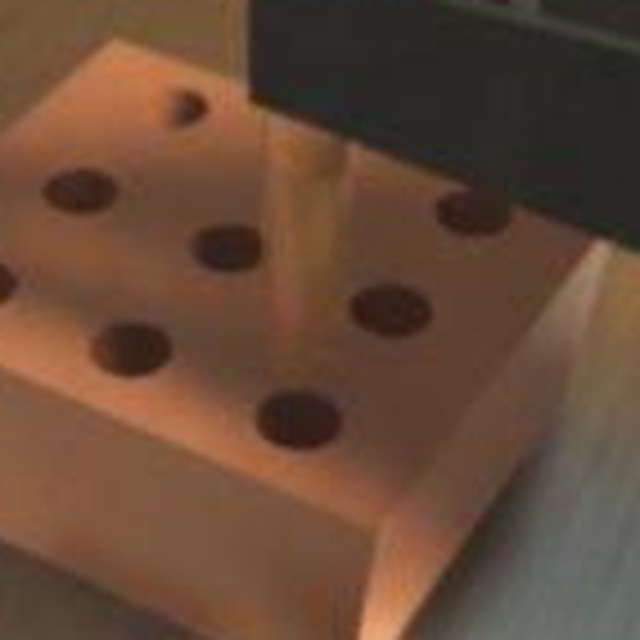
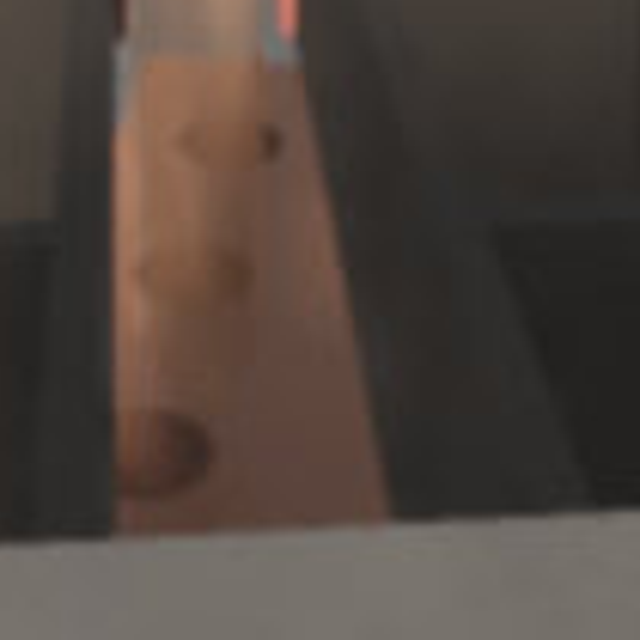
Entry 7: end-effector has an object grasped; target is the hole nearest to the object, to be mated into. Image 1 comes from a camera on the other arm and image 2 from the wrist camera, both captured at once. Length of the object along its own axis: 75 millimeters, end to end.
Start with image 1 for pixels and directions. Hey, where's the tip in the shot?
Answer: (298,382)

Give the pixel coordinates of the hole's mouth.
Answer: (298,420)

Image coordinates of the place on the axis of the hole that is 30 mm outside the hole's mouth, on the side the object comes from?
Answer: (316,242)

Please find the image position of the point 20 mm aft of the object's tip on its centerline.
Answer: (302,268)

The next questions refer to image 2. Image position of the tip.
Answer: (201,417)

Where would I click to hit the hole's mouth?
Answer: (145,452)

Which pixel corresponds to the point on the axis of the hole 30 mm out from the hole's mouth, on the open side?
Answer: (149,164)

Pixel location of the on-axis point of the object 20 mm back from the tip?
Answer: (198,226)

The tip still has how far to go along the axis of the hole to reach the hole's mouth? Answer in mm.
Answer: 2.1 mm

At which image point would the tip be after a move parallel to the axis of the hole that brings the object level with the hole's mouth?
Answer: (201,436)

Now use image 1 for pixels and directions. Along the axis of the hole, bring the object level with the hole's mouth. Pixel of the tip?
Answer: (296,394)

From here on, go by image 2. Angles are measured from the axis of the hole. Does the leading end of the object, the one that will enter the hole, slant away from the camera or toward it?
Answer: toward

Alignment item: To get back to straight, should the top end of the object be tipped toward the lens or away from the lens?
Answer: The top end should be tipped 2.0° toward the lens.

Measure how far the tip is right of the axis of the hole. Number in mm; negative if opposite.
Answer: 5.3

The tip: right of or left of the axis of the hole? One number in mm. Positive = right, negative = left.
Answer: 5.3

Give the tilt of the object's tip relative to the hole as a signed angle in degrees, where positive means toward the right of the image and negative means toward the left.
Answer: +2.0°

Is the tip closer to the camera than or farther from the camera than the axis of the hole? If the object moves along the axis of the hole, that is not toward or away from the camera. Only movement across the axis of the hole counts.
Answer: Farther

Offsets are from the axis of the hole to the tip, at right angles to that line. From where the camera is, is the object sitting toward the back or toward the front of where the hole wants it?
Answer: back

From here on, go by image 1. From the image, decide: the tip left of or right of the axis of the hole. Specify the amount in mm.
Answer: 0.6 mm left
